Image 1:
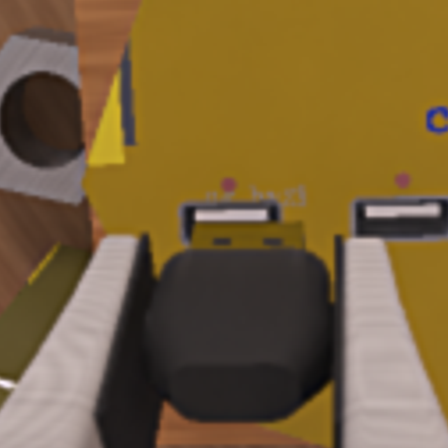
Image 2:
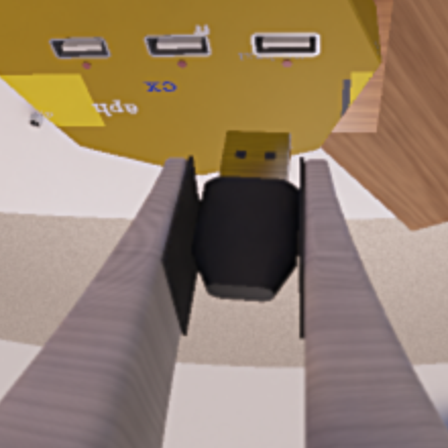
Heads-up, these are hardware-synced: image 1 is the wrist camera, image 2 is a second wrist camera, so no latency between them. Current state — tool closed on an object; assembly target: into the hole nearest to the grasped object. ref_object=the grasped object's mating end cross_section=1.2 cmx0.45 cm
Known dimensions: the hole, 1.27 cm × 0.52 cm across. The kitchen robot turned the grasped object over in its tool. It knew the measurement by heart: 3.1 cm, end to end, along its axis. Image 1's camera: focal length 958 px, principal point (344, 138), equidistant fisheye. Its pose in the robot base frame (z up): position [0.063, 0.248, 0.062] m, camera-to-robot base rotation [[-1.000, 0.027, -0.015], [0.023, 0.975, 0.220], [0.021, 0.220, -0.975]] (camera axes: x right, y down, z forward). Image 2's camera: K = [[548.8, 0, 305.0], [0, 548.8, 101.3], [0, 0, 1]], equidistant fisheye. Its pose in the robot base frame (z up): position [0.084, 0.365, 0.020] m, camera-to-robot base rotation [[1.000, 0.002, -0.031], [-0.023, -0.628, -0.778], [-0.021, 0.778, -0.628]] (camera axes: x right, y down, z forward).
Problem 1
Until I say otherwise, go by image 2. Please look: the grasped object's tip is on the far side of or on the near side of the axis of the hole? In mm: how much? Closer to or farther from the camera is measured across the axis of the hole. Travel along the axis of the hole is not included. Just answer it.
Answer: far side, 5.0 mm

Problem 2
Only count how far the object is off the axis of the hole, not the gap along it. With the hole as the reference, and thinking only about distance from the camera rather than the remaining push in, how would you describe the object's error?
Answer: Further from the camera than the target

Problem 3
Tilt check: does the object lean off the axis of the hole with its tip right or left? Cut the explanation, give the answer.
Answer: right

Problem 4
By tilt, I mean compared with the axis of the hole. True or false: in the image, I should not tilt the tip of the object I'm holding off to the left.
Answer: False

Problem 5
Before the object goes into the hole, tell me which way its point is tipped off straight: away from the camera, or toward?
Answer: Away

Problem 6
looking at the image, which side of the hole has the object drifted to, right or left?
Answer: left

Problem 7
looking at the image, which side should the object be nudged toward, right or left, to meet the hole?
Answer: right
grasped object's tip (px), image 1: (250, 239)
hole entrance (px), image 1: (231, 223)
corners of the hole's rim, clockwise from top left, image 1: (182, 205), (278, 203), (279, 241), (185, 243)
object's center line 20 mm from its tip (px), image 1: (241, 327)
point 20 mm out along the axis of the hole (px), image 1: (214, 278)
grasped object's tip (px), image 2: (259, 138)
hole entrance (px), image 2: (285, 44)
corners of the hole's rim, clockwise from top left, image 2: (253, 35), (316, 35), (317, 53), (256, 53)
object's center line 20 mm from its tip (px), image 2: (247, 231)
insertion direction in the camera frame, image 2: [0.02, -0.78, 0.63]
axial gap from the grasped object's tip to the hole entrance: 20.1 mm
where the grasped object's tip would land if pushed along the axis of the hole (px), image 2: (266, 59)
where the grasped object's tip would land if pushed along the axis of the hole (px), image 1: (261, 190)

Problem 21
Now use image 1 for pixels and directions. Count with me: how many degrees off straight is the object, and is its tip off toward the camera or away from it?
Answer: 4 degrees, toward the camera.

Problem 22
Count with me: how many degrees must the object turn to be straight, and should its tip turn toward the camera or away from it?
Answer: 4 degrees, away from the camera.

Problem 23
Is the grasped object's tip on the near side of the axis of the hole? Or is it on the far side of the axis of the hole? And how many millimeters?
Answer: near side, 5.6 mm

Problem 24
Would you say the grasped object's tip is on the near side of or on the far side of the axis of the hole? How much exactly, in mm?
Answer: near side, 5.6 mm
